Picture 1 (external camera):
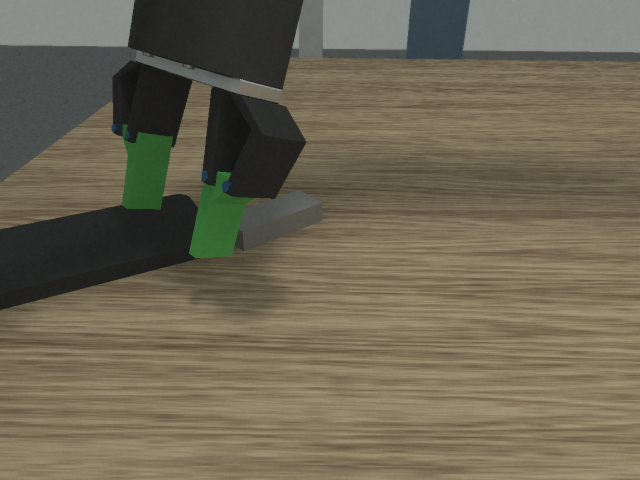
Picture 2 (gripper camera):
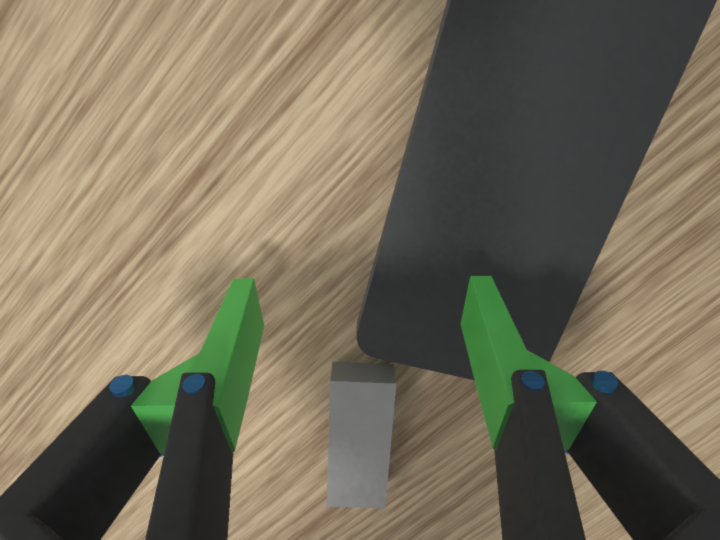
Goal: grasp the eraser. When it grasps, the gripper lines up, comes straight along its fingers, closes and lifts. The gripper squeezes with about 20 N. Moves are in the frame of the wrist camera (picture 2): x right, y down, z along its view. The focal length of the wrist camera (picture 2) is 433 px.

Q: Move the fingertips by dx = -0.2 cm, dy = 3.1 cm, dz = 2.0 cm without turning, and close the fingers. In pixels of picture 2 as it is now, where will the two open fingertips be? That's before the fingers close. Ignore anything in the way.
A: (269, 391) and (445, 389)

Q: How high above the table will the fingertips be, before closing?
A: 1.3 cm

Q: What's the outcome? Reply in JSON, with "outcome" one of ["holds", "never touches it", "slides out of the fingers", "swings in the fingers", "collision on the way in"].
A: {"outcome": "holds"}

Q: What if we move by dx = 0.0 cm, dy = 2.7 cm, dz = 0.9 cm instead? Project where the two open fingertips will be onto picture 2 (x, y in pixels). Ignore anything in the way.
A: (266, 388) and (458, 386)

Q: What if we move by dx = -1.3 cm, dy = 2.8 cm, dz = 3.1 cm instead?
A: (242, 375) and (408, 374)

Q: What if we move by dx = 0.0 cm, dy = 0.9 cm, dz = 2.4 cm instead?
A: (274, 325) and (447, 323)
